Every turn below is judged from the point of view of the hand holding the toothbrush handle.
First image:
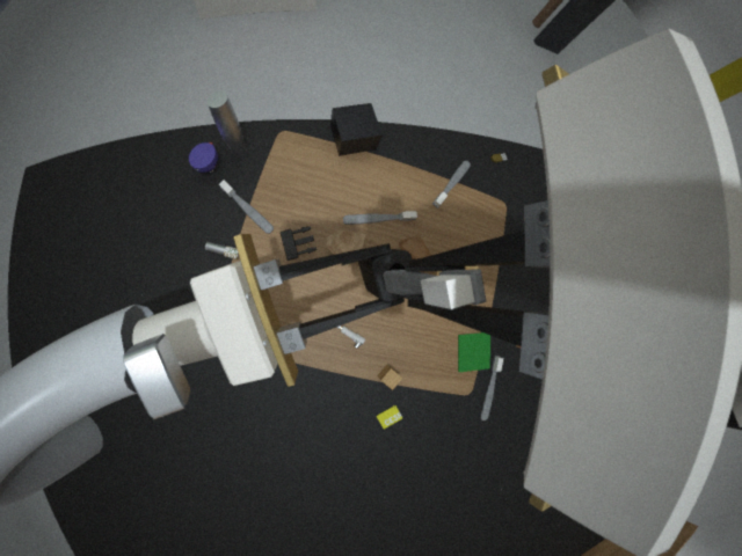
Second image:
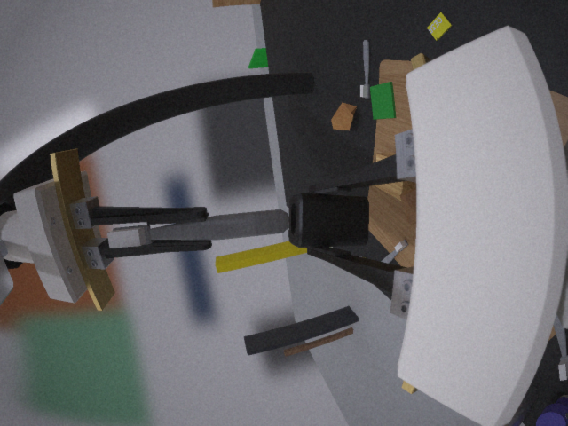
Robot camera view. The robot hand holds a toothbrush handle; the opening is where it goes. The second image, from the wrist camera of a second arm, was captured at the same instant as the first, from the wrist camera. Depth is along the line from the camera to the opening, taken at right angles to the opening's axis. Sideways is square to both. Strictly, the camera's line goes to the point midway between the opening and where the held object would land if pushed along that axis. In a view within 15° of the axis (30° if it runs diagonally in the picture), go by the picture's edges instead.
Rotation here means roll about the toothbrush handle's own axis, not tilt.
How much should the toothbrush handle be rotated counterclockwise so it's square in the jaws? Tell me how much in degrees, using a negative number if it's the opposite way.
-14
